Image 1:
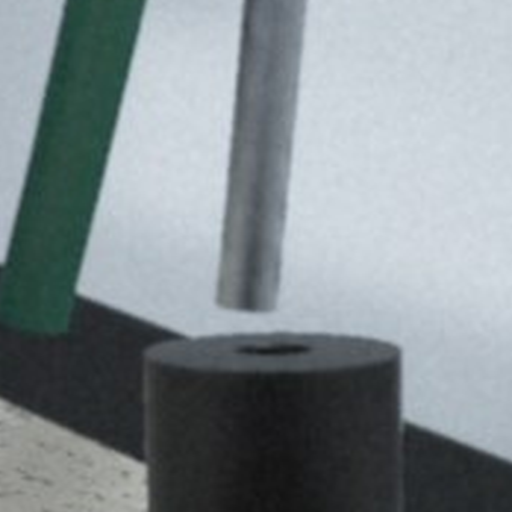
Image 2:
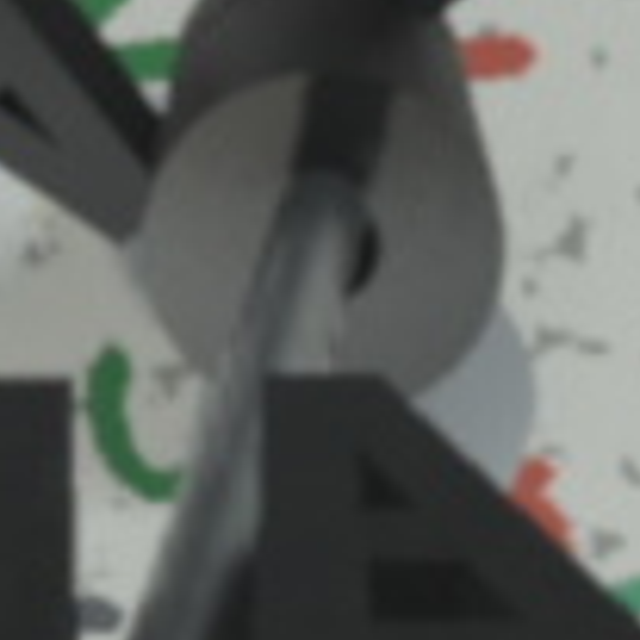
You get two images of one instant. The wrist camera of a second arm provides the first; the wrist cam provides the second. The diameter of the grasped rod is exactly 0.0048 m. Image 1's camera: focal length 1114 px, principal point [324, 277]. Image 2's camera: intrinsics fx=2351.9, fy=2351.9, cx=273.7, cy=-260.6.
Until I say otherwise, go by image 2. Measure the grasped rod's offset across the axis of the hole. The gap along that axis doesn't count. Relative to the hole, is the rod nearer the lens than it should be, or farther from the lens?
Nearer
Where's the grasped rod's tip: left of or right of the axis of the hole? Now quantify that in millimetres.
0 mm
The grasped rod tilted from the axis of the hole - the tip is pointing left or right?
Right
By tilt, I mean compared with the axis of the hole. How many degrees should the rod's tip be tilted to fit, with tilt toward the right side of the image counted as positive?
-7°
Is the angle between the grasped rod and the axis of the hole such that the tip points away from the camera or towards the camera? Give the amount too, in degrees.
1° towards
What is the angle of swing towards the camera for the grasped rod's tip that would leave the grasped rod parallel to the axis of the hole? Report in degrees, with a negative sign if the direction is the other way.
-1
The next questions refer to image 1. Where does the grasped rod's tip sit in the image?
[246, 306]
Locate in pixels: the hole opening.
[274, 349]
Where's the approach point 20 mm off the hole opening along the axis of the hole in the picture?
[272, 91]
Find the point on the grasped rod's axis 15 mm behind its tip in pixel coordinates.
[265, 106]
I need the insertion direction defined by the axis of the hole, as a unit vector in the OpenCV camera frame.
[0.00, 1.00, 0.09]
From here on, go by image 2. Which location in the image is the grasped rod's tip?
[322, 212]
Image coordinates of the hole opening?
[324, 249]
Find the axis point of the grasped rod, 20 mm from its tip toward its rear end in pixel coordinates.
[275, 371]
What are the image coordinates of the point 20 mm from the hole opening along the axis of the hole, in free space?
[330, 401]
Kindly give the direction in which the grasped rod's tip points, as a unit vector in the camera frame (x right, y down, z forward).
[0.13, -0.16, 0.98]
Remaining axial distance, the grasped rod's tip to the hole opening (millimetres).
4 mm
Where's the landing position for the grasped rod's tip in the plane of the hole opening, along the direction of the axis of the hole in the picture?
[321, 190]
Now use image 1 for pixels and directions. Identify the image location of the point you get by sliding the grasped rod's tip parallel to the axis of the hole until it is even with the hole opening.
[246, 354]
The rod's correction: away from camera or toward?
Away from the camera.
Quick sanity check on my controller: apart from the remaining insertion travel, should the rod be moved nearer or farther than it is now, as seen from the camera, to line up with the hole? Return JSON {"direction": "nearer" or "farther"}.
{"direction": "farther"}
